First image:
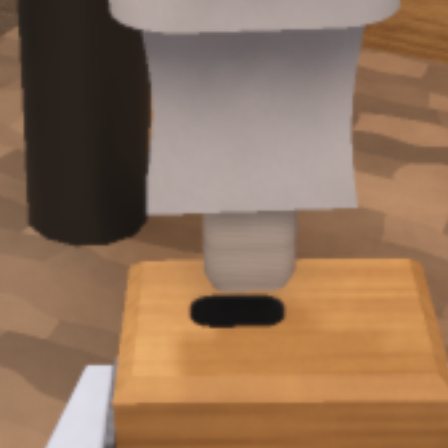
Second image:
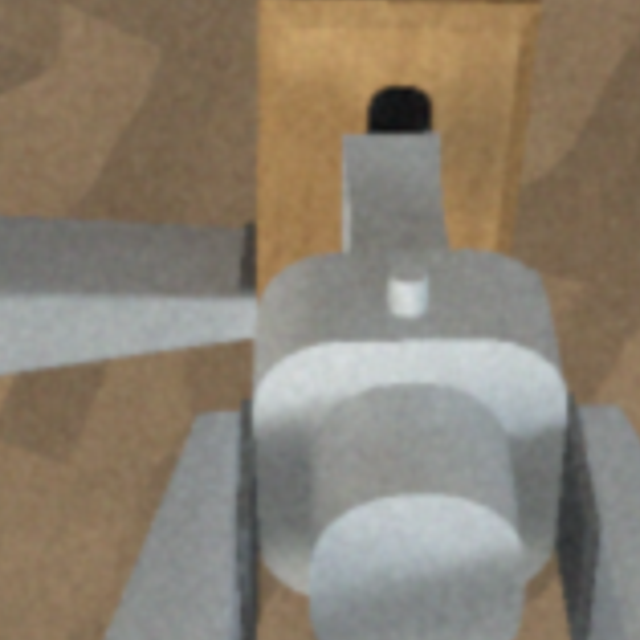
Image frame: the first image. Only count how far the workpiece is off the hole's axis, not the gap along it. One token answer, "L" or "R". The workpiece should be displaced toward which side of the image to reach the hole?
L

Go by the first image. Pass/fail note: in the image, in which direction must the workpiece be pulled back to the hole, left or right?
Left

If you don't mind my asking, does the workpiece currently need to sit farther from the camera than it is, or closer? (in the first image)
farther

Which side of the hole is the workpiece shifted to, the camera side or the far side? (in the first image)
The camera side, 1.4 mm.

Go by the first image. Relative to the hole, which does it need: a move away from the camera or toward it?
away
